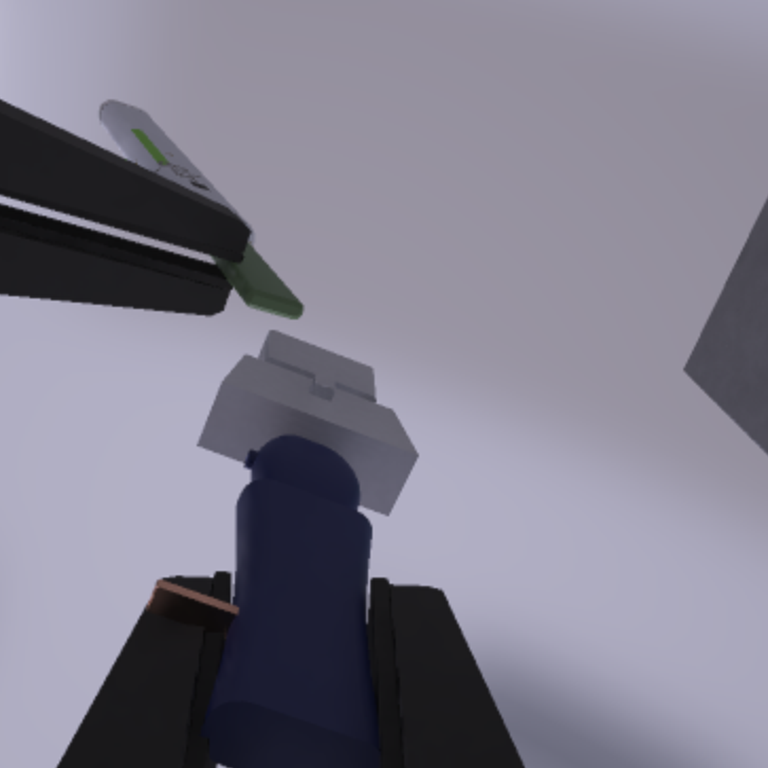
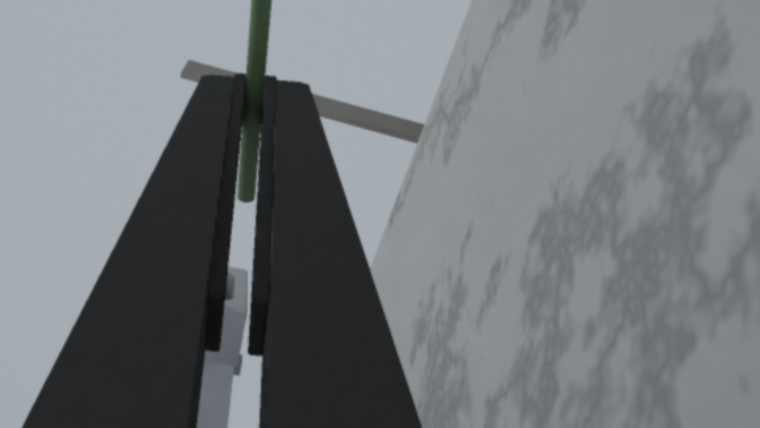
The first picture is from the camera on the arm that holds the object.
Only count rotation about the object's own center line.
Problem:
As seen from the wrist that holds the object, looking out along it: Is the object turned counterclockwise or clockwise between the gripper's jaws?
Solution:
Clockwise
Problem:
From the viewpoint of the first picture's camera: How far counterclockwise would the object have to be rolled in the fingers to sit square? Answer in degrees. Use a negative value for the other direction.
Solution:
20
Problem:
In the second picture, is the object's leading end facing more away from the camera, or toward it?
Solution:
Toward
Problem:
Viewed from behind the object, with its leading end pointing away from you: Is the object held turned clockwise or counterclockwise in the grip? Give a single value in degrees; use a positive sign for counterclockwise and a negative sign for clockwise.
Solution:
-20
